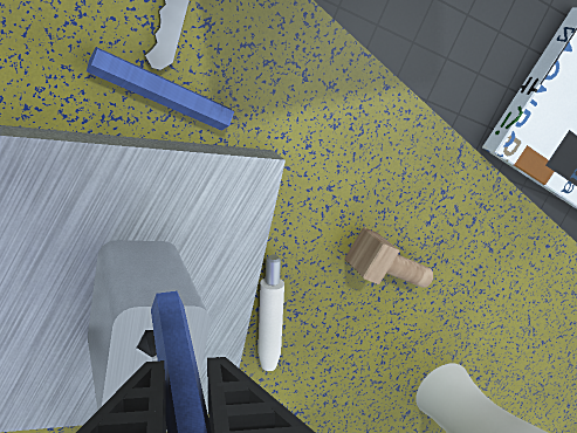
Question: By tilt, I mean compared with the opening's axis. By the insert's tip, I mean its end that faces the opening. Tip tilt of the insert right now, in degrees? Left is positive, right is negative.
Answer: -6.6°

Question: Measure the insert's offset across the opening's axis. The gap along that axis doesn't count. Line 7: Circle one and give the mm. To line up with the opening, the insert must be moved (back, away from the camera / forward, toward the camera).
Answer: Back, away from the camera, 17.6 mm

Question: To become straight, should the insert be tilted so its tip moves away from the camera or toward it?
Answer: It should be tilted so its tip moves away from the camera.

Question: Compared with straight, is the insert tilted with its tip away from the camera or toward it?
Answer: It's tilted with its tip toward the camera.

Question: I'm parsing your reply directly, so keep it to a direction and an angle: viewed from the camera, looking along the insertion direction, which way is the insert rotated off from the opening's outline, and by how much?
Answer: counterclockwise 11.5°

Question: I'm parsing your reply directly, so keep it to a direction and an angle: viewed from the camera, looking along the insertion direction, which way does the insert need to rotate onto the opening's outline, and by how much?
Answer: clockwise 11.5°

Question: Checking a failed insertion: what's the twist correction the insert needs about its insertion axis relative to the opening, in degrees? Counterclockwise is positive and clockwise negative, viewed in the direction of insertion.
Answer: -11.5°

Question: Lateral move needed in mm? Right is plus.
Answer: -6.1 mm
